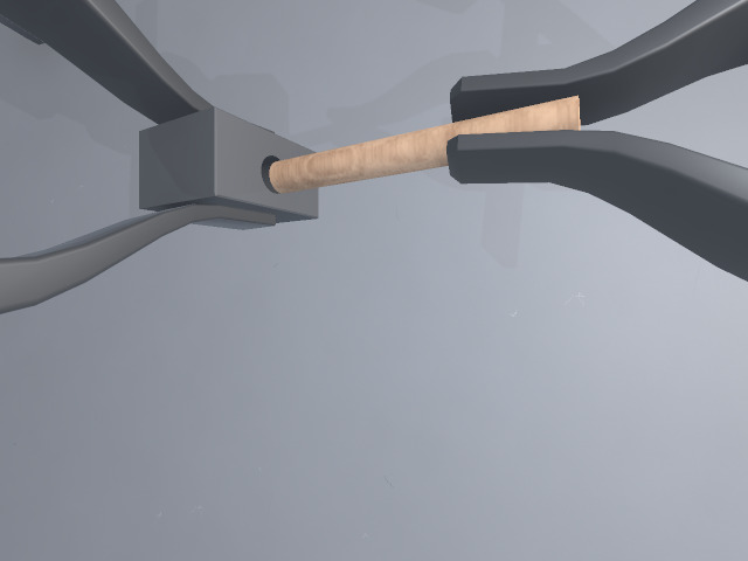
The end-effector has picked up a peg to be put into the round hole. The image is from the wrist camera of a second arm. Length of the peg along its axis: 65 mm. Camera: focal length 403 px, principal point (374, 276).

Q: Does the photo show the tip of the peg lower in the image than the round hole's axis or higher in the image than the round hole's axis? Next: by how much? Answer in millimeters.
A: 0.9 mm lower
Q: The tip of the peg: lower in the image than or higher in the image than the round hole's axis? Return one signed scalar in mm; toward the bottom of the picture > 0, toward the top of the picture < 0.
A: 0.9
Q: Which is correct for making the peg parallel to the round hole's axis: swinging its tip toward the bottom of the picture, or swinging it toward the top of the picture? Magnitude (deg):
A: 0°
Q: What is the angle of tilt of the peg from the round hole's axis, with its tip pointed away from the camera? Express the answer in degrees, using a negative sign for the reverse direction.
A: -1
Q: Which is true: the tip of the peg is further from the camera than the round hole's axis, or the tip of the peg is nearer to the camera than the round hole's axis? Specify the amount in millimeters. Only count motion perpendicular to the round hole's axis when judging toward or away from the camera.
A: 1.5 mm further
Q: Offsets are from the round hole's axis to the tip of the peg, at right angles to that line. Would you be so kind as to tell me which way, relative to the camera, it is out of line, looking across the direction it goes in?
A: Away from the camera
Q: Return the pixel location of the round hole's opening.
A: (274, 174)
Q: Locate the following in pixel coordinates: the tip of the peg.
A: (280, 177)
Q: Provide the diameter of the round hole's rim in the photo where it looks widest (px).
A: 39
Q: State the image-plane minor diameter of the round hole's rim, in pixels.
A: 25
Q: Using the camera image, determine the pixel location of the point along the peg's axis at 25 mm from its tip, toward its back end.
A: (370, 160)
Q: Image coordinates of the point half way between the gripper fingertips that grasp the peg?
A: (450, 134)
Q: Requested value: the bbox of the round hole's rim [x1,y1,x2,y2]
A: [261, 155, 287, 193]
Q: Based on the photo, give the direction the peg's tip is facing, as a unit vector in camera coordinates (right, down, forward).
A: [-0.88, 0.03, 0.48]
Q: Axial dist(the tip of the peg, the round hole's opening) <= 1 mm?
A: Yes
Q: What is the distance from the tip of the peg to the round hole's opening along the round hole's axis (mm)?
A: 0.2
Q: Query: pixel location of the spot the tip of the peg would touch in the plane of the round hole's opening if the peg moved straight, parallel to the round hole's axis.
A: (279, 177)
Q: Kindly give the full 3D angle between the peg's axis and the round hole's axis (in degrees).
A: 1
